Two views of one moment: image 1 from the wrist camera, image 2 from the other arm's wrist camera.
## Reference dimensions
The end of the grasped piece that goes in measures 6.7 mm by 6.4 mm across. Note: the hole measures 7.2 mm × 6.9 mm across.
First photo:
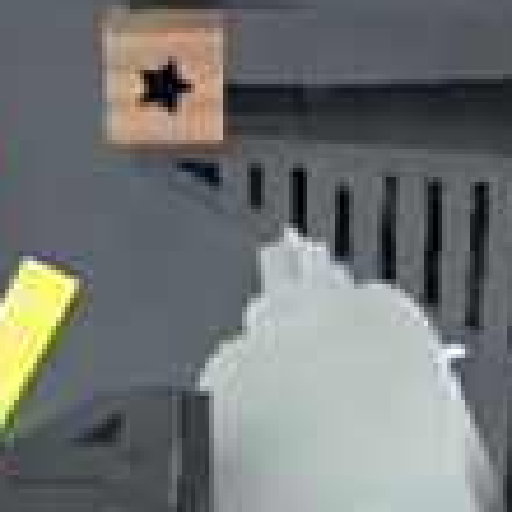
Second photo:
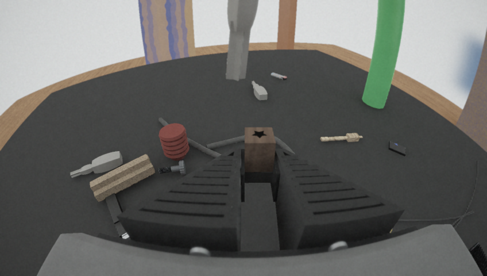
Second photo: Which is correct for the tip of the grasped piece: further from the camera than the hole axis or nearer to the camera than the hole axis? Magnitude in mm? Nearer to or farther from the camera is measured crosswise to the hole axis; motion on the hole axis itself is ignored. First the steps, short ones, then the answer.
The second photo: leading end at (234, 77), hole at (259, 134)
The first photo: leading end at (291, 255), hole at (163, 87)
Let g be the gap along the axis, d the offset away from the second photo's camera, and s the offset to the right in the second photo
s ≈ -9.5 mm
In the second photo it looks 18.1 mm out along the axis: 0.87 g + 0.5 d + 0.03 s = 18.1
In the first photo it looks 14.5 mm across the axis (right is positive): -0.99 d - 0.12 s = 14.5
Solving: g = 28.9 mm, d = -13.5 mm
Answer: nearer, 13.5 mm

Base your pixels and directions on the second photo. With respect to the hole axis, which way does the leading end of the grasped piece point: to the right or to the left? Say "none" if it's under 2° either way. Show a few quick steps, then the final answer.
Leading end at (234, 77)
20 mm back along its center line: (240, 16)
If it were straight, that would be at (233, 16)
The difference has a component of 6.9 px to the right
At about 3.32 px/mm, that's 6.9 / 3.32 = 2.1 mm
Its tail end leans asin(2.1 / 20) = 6° that way, so its leading end points to the left
Answer: left

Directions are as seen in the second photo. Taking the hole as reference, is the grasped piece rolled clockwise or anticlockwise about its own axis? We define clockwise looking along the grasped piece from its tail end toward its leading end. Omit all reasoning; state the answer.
anticlockwise
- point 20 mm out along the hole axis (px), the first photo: (157, 137)
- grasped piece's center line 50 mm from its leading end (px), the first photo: (340, 438)
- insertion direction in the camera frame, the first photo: [0.00, -0.41, 0.91]
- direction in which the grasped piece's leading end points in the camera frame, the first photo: [-0.03, -0.31, 0.95]
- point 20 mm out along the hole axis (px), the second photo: (260, 91)
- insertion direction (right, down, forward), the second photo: [0.00, 0.85, 0.53]
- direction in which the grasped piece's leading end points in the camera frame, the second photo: [-0.10, 0.83, 0.55]
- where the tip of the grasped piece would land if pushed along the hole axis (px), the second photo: (236, 151)
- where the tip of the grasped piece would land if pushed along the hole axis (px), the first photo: (280, 167)
